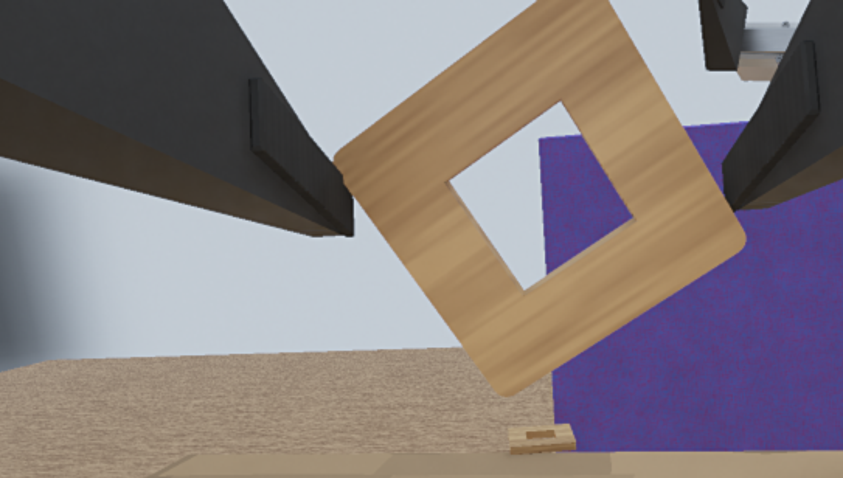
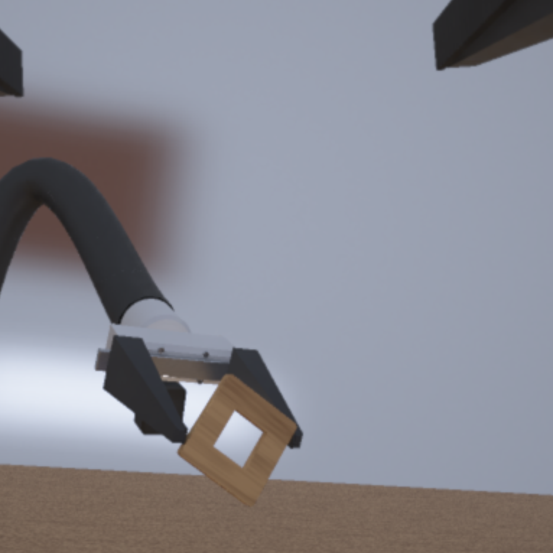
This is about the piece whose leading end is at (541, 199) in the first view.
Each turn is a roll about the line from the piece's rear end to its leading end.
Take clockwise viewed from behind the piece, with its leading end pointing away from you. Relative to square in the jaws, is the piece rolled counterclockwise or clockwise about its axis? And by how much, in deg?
30.5° counterclockwise
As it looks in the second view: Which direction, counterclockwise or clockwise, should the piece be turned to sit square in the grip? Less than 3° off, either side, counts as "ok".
counterclockwise
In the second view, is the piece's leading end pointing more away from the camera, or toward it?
toward
